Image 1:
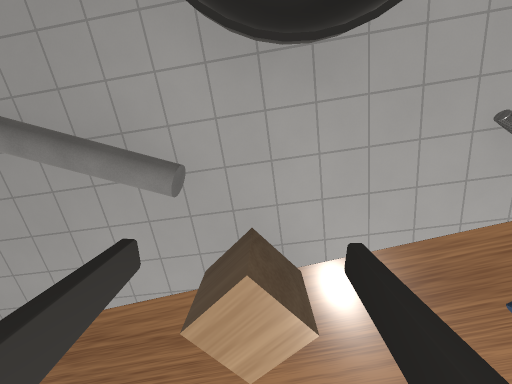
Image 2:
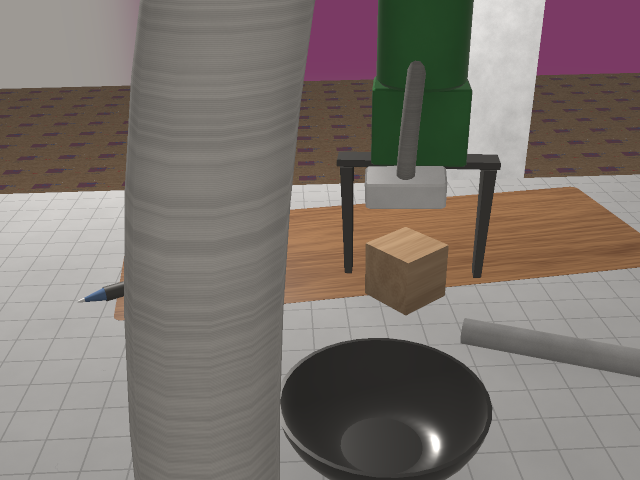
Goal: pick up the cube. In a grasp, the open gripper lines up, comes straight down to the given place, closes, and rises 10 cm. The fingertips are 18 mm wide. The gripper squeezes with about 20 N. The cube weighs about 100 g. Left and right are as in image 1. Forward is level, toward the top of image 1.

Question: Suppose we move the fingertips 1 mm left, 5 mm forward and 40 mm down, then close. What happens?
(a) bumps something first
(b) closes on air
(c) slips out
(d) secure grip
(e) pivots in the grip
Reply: b
